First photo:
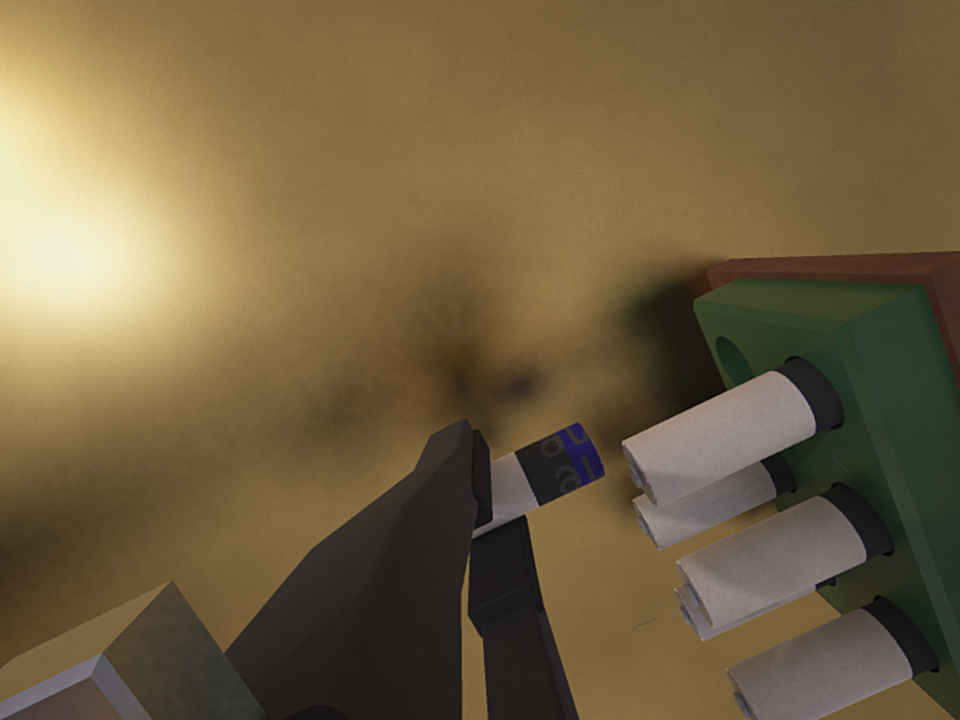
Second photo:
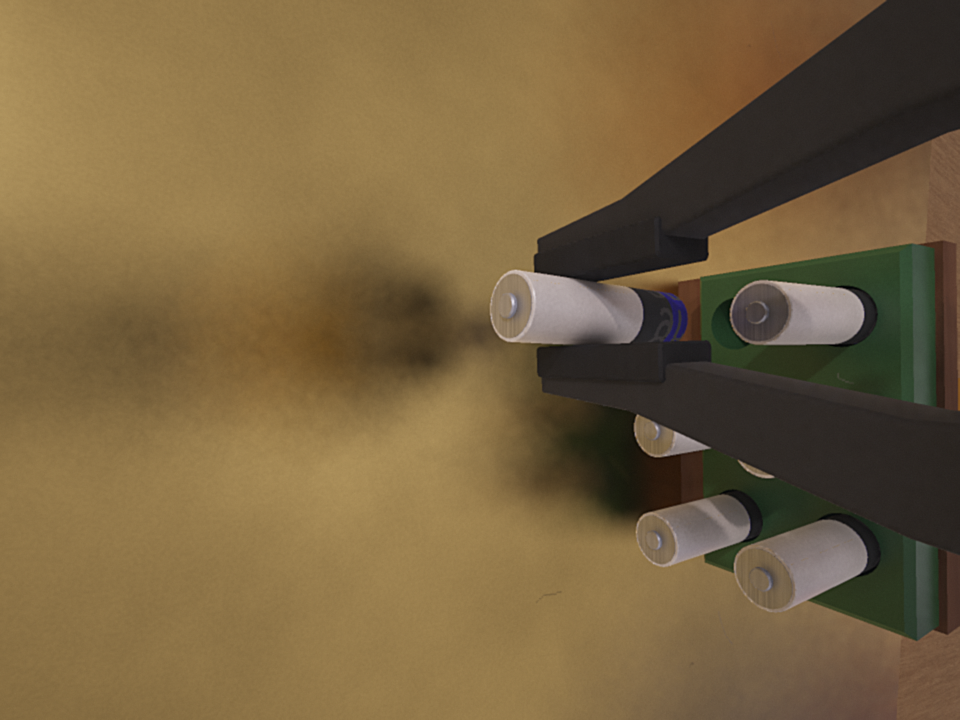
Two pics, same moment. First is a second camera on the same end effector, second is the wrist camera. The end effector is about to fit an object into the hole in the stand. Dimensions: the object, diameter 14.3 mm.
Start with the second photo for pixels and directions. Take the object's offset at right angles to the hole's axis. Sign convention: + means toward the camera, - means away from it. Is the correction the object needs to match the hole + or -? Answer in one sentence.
The correction is -.
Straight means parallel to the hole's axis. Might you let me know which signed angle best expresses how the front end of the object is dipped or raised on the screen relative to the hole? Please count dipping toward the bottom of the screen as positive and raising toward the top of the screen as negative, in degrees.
+2.4°
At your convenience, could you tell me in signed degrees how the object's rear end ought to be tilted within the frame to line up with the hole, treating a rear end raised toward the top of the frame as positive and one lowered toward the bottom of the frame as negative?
-2.4°
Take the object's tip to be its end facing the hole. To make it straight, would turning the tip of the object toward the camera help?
Yes
